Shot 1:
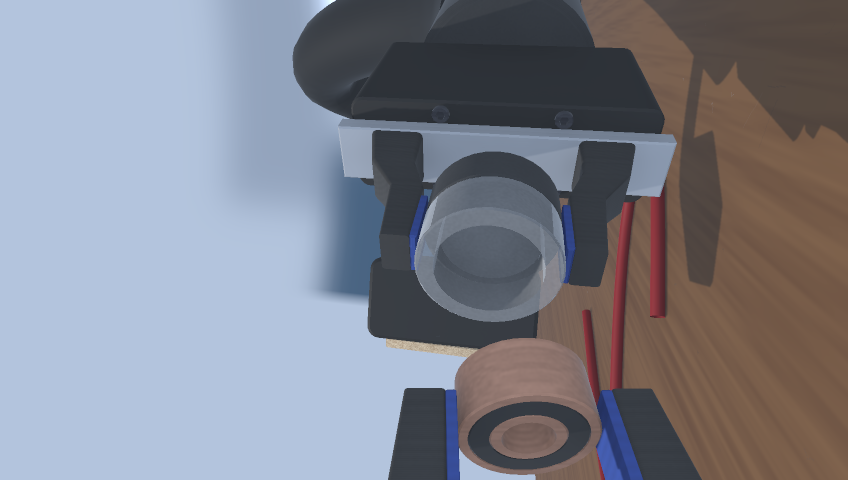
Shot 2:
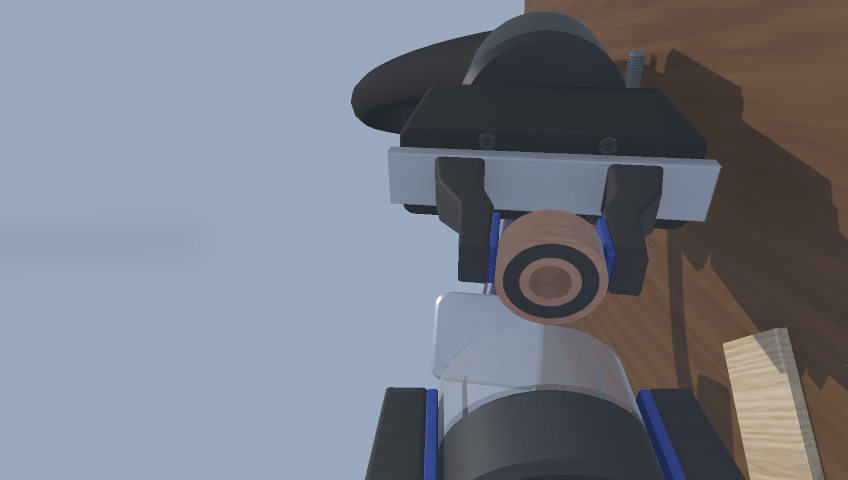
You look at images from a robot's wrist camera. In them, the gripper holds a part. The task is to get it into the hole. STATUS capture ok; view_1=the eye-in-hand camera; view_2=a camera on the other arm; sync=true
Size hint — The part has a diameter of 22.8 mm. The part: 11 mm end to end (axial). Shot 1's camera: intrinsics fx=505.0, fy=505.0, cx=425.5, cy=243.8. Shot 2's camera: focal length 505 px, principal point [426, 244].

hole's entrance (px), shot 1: [488, 270]
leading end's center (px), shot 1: [519, 382]
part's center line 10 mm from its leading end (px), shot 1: [528, 433]
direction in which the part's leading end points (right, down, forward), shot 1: [0.01, -0.61, 0.79]
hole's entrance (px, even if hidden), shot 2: [530, 390]
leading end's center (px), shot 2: [550, 282]
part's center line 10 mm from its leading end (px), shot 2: [548, 255]
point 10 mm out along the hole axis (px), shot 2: [522, 347]
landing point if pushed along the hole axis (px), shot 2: [575, 374]
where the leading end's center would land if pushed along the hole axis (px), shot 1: [520, 288]
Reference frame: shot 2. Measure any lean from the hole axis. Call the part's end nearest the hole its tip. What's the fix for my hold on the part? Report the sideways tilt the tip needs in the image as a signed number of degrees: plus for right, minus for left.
8°
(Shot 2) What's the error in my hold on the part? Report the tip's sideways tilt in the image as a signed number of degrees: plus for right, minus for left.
-8°
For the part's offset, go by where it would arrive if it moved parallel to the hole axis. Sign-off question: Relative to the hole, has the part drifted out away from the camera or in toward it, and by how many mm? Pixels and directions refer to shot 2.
In toward the camera, 2.2 mm
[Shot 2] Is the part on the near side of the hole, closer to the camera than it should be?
Yes
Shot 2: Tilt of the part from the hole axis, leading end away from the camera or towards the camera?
towards
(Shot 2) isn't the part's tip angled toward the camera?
yes
